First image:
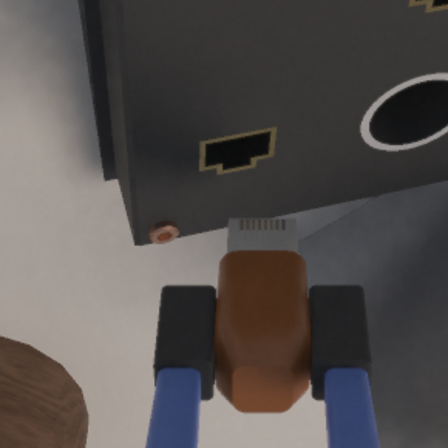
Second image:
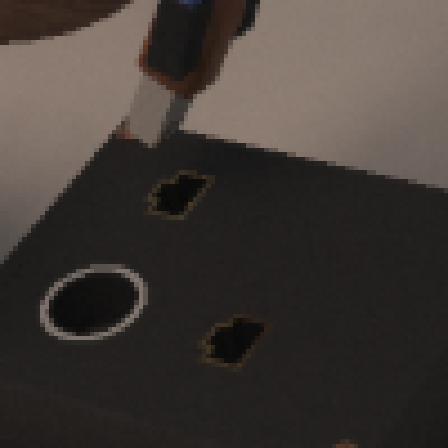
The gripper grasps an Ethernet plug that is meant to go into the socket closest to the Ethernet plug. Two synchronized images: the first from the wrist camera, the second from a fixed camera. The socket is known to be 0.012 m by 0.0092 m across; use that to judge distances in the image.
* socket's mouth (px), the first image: (237, 149)
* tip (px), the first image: (262, 234)
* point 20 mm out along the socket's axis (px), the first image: (268, 242)
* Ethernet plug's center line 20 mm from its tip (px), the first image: (262, 303)
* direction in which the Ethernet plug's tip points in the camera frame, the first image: [0.00, -0.49, 0.87]
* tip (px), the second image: (153, 129)
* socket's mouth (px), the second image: (180, 195)
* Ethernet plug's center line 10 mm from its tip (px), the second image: (168, 91)
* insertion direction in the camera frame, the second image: [0.19, 0.65, 0.74]
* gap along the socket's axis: 17 mm
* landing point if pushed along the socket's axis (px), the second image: (172, 192)
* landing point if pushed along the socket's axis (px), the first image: (236, 156)

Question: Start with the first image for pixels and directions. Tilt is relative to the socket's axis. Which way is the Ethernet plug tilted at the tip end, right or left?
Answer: Right

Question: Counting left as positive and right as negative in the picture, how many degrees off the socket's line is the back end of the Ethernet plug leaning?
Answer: 10°

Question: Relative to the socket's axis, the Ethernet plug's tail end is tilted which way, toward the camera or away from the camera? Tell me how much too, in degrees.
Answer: 29° toward

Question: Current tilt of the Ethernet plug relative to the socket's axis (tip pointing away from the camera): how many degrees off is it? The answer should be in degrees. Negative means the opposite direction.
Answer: 29

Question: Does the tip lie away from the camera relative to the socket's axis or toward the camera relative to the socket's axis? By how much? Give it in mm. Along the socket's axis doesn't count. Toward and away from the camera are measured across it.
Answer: 2 mm away

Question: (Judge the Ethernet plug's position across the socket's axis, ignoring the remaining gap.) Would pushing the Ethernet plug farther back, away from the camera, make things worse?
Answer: Yes

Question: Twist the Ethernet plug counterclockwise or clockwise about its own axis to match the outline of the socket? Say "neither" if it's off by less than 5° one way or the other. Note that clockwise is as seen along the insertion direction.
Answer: neither

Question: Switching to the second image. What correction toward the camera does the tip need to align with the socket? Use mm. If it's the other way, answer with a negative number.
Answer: 2

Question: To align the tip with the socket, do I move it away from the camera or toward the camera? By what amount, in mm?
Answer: 2 mm toward
